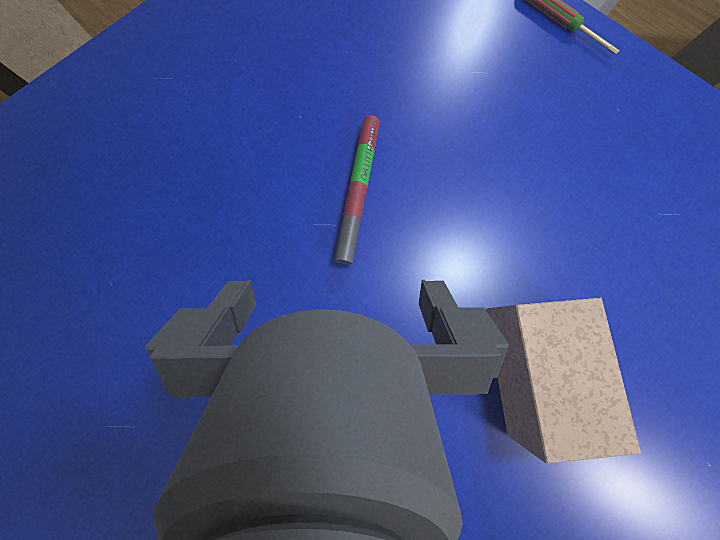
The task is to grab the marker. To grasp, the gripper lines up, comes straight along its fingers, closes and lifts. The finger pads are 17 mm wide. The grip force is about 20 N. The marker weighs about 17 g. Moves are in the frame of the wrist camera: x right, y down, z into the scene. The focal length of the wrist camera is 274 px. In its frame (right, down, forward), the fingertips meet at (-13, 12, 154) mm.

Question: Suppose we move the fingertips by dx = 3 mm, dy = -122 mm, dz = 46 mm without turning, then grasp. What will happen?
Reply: The fingers miss it, and close on air.

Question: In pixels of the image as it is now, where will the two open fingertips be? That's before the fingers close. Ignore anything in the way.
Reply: (282, 118) and (409, 119)

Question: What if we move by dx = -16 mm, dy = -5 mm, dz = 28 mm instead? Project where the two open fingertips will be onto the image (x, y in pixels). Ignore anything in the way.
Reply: (246, 281) and (386, 281)

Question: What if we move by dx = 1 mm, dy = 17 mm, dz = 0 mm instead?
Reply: (254, 322) and (420, 321)

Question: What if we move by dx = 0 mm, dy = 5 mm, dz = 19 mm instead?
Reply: (265, 297) and (413, 297)

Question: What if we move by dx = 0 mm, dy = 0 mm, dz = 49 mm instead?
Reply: (279, 286) and (405, 286)
